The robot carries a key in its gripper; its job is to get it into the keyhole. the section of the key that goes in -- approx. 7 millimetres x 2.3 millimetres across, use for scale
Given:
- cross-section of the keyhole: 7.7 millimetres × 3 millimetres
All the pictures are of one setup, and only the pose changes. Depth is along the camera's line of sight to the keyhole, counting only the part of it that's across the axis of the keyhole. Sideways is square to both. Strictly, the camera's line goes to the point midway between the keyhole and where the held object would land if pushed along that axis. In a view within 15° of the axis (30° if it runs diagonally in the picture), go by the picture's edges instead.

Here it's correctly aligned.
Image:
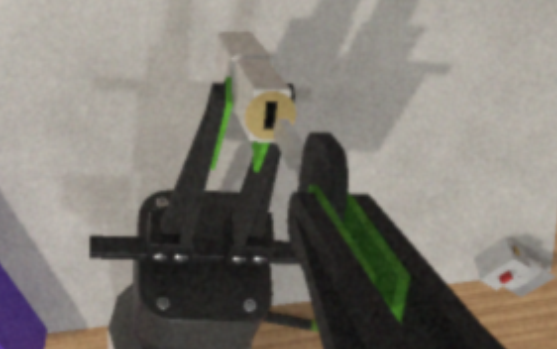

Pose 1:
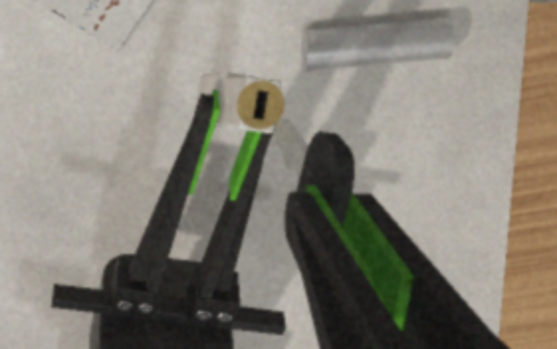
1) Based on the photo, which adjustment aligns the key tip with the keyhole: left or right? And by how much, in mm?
Right, 0.3 mm
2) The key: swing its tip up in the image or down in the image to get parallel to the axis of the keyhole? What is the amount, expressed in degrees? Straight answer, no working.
Down, 14°
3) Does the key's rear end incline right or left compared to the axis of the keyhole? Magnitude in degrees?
Left, 3°
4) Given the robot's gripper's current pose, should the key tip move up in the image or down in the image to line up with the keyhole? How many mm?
Up, 5.1 mm
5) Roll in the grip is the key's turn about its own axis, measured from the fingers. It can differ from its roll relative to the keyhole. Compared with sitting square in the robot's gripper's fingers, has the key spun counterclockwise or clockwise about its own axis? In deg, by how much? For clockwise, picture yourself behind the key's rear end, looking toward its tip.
Clockwise, 7°

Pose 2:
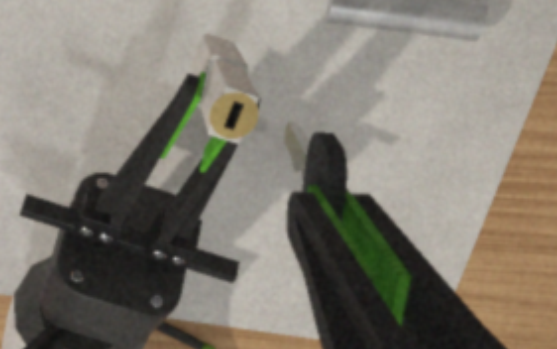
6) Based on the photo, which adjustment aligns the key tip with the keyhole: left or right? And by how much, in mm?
Left, 10.4 mm
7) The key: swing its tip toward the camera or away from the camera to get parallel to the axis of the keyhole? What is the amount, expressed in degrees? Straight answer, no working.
Toward, 1°
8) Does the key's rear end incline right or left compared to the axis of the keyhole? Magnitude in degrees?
Left, 1°
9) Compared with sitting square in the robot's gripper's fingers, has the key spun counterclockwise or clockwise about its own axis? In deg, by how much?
0°

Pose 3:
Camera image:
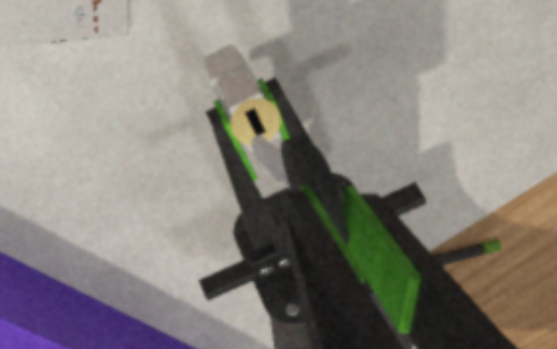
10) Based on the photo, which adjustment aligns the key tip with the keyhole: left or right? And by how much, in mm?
Right, 2.7 mm
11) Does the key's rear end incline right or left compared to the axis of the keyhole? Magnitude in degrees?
Right, 7°
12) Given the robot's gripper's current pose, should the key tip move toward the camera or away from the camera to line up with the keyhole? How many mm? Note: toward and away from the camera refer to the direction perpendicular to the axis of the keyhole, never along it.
Toward, 0.1 mm
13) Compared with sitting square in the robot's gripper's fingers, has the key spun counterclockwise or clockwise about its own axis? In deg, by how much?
Counterclockwise, 20°
